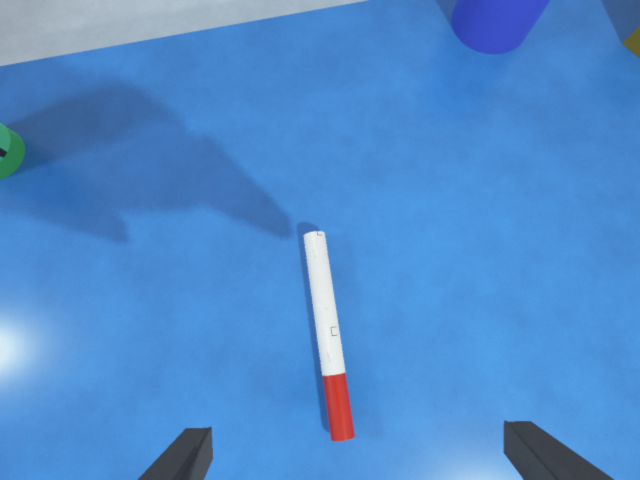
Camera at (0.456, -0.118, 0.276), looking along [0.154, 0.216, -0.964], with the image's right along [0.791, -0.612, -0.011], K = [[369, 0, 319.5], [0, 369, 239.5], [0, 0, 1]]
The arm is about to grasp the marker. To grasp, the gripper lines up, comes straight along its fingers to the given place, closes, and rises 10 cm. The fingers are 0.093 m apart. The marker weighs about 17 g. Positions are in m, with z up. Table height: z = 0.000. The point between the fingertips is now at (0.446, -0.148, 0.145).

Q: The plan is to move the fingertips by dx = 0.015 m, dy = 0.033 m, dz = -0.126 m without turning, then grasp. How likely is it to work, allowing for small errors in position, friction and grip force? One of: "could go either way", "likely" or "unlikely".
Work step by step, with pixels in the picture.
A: Open fingertips: (258, 335) and (396, 332)
Their height above the table: 0.019 m
Way in: clear.
Between the pads: nothing. They close 0.001 m short of it.
Answer: unlikely
